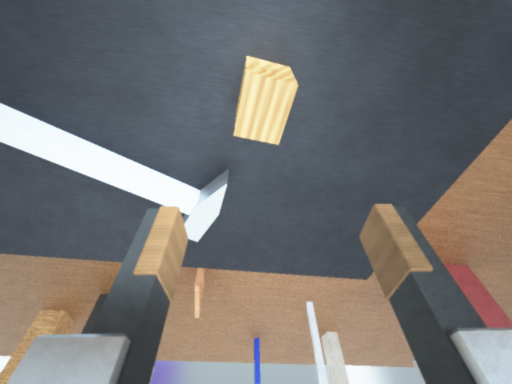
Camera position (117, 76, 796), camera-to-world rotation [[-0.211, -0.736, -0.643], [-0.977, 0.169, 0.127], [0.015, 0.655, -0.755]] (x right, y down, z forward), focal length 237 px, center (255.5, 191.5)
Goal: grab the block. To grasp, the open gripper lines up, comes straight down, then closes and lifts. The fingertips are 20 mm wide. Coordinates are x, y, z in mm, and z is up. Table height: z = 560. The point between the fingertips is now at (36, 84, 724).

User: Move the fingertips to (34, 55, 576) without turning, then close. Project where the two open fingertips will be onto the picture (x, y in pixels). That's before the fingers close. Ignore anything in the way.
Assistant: (249, 97) and (338, 97)

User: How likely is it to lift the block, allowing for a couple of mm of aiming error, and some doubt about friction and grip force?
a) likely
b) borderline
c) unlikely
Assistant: c

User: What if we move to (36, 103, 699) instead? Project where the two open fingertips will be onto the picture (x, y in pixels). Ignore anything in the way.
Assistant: (160, 194) and (311, 193)

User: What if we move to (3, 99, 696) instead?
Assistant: (191, 228) and (320, 227)
